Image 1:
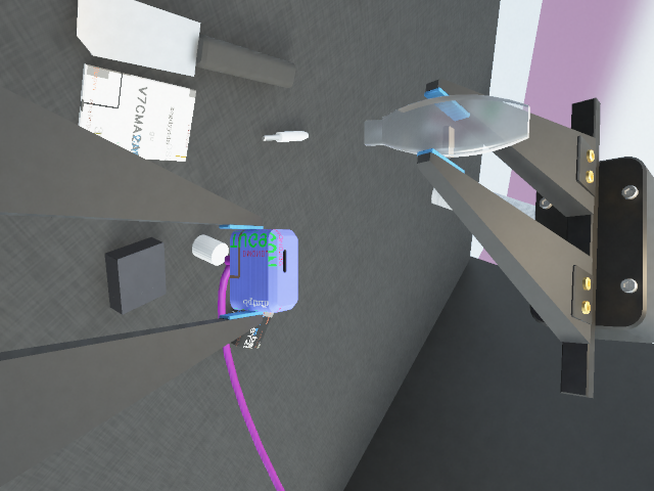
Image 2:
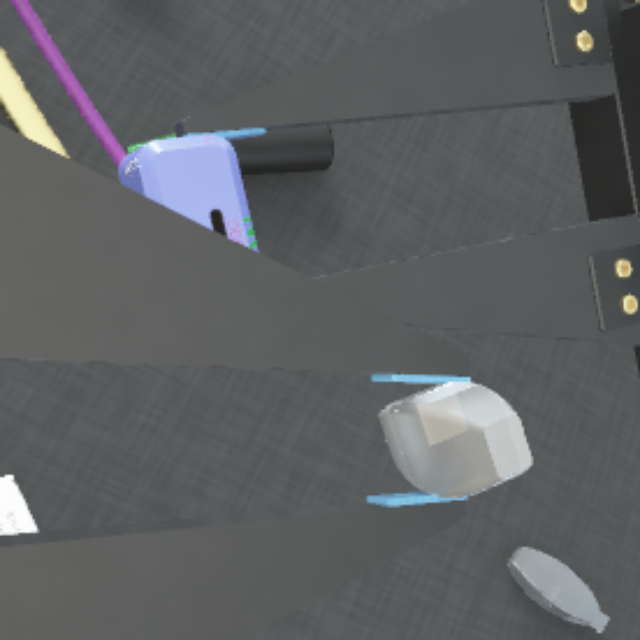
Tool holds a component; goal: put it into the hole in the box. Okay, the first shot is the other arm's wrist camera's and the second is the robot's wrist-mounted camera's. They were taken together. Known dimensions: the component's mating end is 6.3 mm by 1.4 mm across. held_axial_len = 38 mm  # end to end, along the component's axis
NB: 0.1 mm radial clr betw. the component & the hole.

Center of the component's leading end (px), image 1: (365, 133)
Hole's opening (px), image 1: (284, 261)
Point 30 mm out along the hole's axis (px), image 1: (378, 262)
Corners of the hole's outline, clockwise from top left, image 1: (283, 250), (286, 250), (286, 271), (283, 272)
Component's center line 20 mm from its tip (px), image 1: (445, 127)
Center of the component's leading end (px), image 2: (387, 430)
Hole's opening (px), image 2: (219, 230)
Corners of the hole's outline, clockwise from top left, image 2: (209, 211), (220, 209), (229, 250), (219, 251)
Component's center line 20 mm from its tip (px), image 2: (444, 438)
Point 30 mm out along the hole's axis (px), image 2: (283, 214)
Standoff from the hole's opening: 30 mm
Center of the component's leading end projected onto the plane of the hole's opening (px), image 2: (314, 416)
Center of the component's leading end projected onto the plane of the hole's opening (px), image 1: (268, 145)
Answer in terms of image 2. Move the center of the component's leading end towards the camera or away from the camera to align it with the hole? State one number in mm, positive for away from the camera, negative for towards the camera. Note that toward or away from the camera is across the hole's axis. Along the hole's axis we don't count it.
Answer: -15
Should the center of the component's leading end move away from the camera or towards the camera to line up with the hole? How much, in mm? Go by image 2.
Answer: 15 mm towards
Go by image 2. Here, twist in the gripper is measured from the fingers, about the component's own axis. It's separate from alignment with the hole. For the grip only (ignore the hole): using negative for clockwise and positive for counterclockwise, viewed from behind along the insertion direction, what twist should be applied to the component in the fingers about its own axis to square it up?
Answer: -21.4°
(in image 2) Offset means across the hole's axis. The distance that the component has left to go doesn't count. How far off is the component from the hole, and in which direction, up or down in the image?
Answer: 30 mm down
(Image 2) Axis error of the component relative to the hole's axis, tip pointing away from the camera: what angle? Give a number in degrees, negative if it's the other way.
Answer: +2.6
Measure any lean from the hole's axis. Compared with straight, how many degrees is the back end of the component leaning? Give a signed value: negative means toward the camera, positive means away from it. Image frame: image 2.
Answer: -2.6°
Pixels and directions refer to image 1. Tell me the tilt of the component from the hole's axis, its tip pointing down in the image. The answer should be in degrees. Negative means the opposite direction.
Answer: -2.5
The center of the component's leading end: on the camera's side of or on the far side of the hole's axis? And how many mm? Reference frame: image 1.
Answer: 5 mm to the camera's side
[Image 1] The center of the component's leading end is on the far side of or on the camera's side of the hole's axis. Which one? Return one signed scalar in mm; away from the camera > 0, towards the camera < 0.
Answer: -5
